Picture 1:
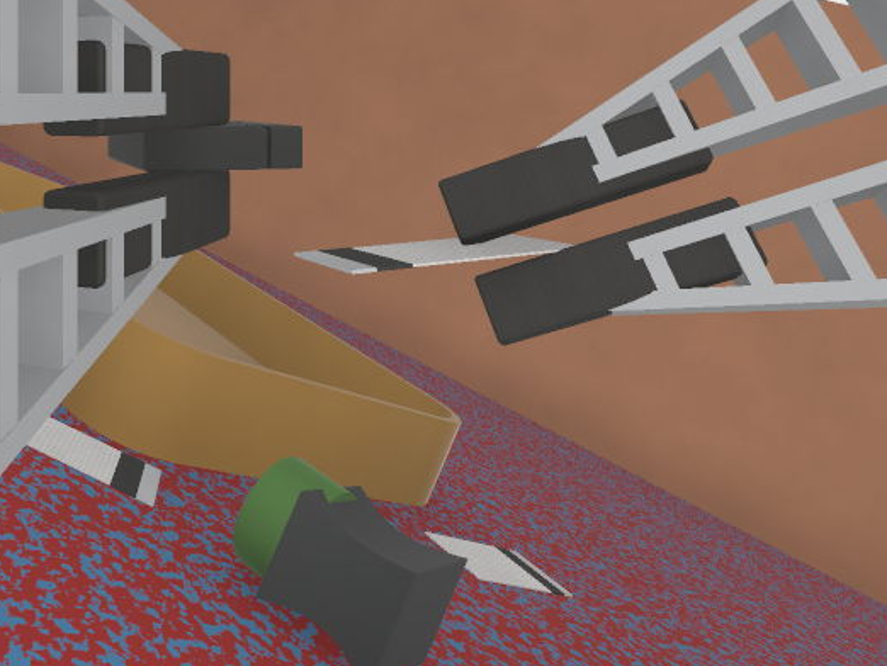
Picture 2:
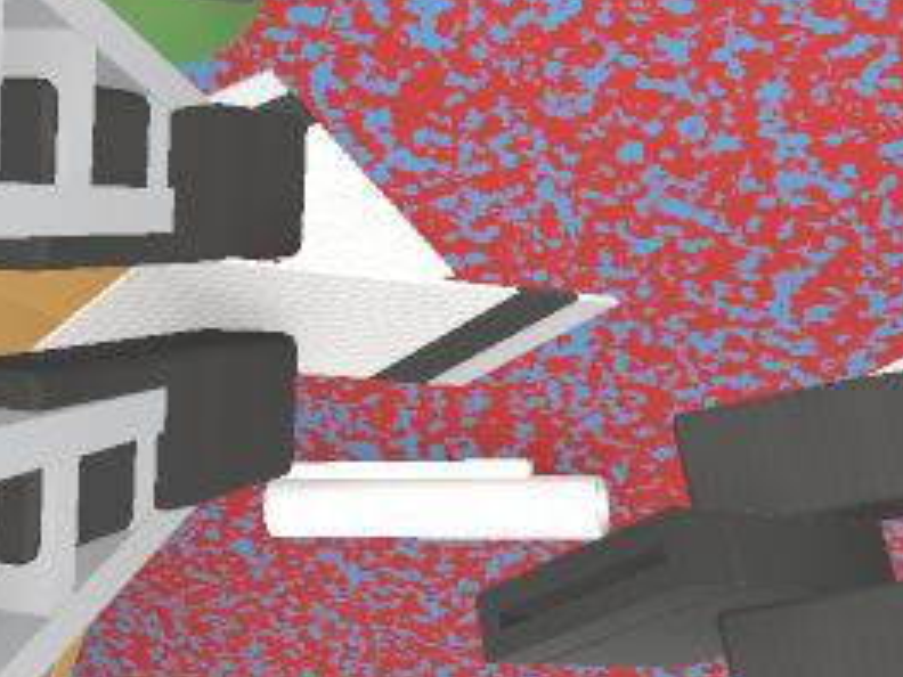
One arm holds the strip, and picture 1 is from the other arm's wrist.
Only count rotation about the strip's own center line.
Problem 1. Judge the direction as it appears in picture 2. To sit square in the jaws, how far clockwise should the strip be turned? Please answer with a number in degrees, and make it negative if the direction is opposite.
+25
